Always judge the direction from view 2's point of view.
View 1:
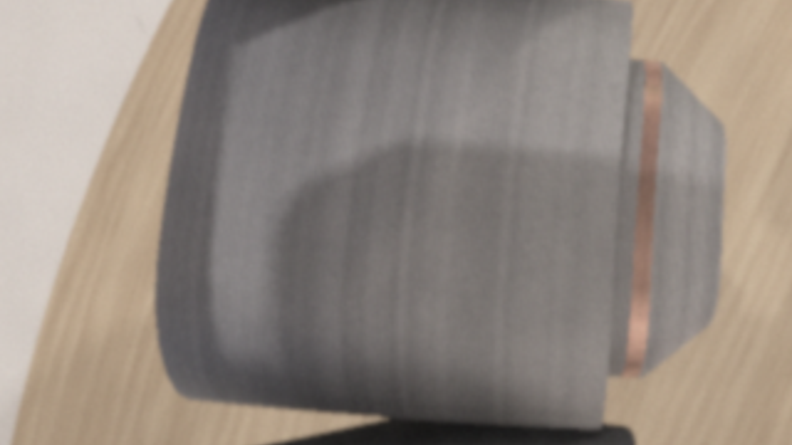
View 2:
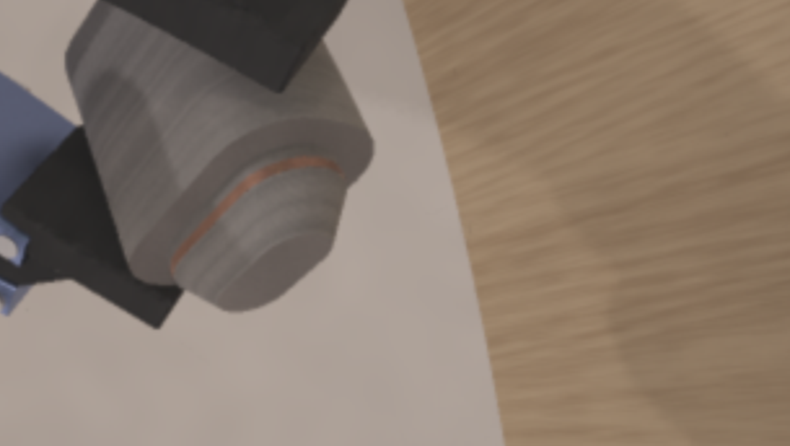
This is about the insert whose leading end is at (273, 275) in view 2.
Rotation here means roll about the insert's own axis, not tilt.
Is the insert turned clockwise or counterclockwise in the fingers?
Clockwise
